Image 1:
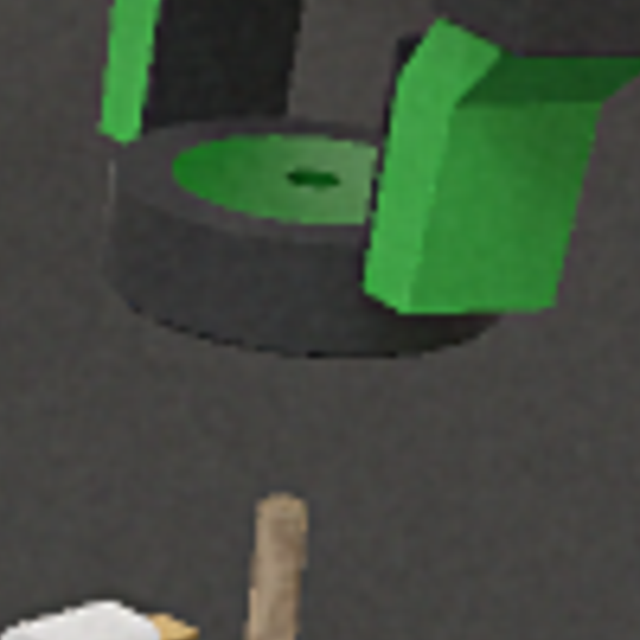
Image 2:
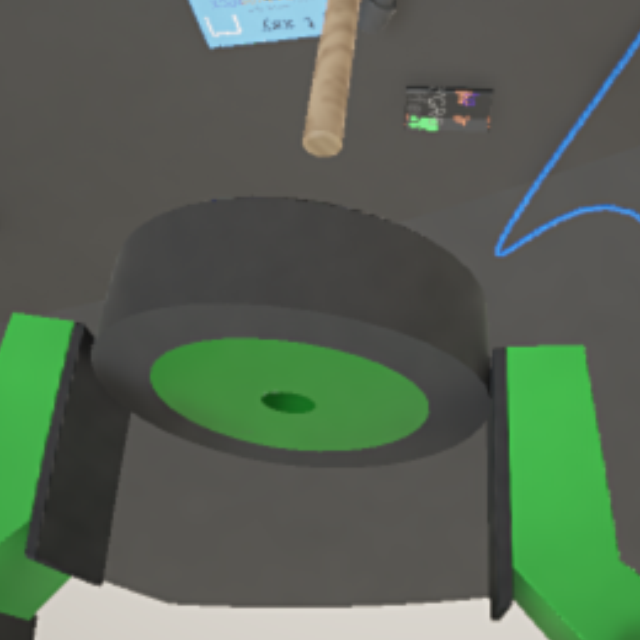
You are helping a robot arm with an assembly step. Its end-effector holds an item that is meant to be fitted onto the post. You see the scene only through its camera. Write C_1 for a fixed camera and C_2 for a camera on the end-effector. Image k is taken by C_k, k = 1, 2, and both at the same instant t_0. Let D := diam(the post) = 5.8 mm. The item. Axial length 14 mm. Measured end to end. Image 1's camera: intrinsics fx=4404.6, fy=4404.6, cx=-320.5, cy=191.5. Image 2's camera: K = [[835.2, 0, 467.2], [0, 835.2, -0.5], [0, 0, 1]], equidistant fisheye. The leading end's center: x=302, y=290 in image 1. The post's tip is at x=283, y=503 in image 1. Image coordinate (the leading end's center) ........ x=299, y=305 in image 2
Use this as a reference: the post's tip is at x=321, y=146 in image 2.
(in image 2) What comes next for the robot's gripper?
It's lined up and straight, so guide it straight on.
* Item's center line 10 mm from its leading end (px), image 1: x=310, y=209
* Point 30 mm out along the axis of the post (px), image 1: x=305, y=266
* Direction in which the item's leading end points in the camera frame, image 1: [-0.04, 0.95, 0.32]
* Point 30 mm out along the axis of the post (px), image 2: x=298, y=325
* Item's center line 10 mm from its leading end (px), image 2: x=291, y=375
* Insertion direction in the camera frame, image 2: [-0.02, -0.63, 0.78]
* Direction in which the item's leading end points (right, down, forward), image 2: [-0.02, -0.63, 0.78]
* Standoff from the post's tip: 27.2 mm
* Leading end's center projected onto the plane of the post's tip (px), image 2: x=320, y=145
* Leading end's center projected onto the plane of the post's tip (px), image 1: x=282, y=504
